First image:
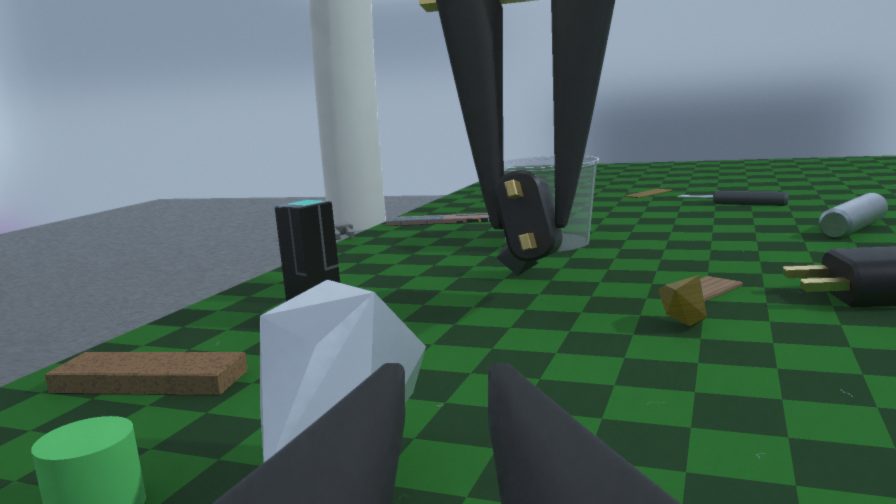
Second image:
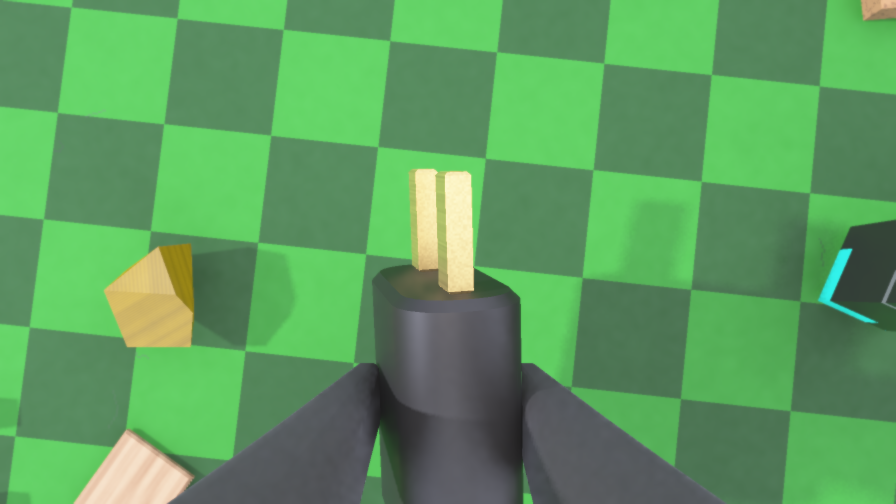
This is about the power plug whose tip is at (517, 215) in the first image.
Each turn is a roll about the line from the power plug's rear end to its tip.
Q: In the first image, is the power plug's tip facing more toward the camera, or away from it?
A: Toward
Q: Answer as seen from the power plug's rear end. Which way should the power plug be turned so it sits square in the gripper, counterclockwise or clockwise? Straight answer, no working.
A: Counterclockwise
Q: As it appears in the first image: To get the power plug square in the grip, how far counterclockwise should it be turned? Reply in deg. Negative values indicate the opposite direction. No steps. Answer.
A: -13.8
